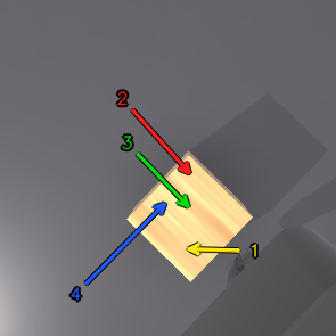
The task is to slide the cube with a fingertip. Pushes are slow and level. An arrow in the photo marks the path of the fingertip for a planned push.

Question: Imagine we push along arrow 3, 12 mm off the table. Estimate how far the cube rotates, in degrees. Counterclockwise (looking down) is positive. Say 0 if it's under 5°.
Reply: 0
